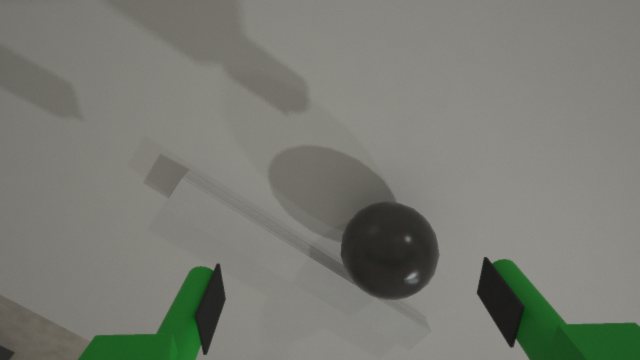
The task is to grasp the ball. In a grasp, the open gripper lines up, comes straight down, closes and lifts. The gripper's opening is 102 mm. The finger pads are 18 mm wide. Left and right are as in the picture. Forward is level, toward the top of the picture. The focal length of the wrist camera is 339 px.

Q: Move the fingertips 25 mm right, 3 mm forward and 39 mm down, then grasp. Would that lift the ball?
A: No.
